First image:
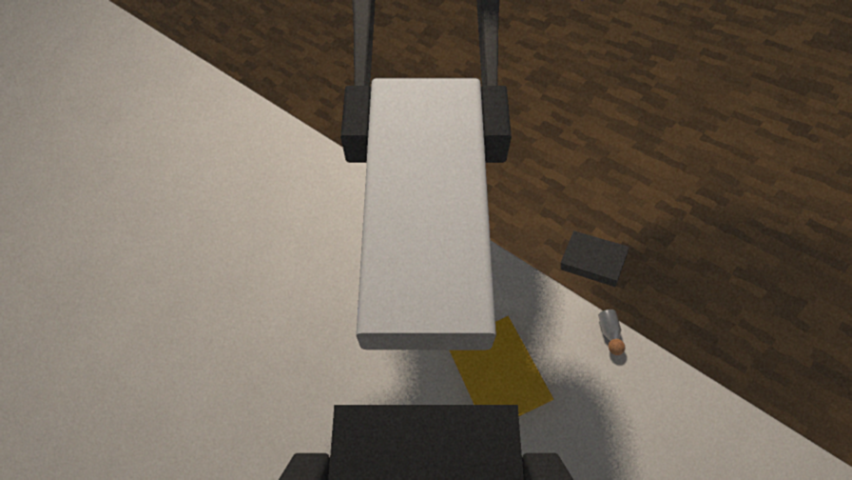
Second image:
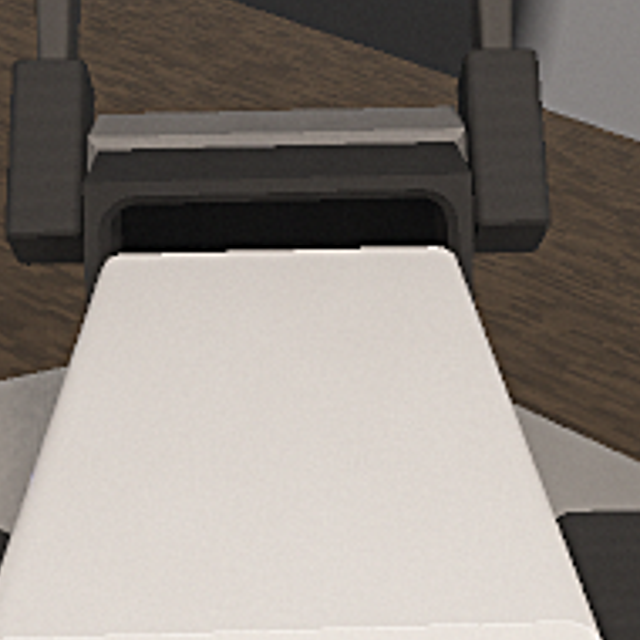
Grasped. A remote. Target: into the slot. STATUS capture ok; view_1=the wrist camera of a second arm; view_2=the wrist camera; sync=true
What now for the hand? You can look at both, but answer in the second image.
It's lined up and straight, so guide it straight in.
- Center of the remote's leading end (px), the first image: [425, 342]
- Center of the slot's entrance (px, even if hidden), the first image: [425, 413]
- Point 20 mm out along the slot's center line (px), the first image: [425, 343]
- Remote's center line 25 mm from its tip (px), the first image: [425, 265]
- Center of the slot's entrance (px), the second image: [279, 276]
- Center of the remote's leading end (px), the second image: [280, 324]
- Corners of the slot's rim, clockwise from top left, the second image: [108, 207], [448, 198], [450, 346], [111, 355]
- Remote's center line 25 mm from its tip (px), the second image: [282, 396]
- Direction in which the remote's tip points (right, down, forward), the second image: [-0.03, -0.02, 1.00]
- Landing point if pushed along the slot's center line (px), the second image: [279, 276]
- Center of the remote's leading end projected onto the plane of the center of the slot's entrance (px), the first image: [425, 413]
